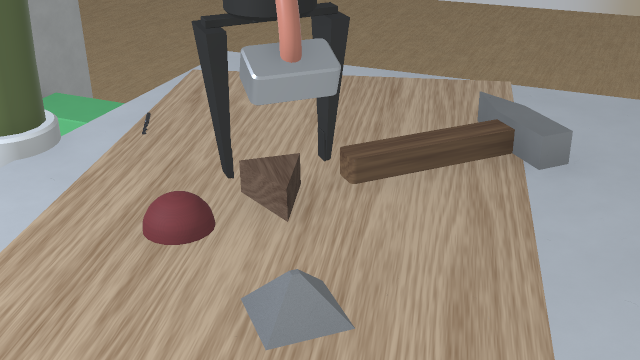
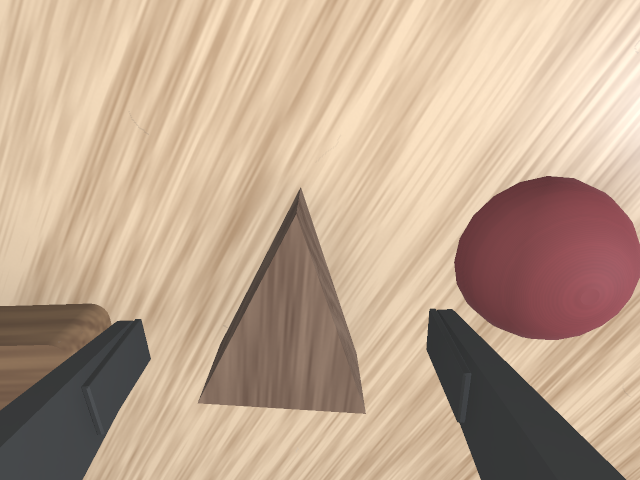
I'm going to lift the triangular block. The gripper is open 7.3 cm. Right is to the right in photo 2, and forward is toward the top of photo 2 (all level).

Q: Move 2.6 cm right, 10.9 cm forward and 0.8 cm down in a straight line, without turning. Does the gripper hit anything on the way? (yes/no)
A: no
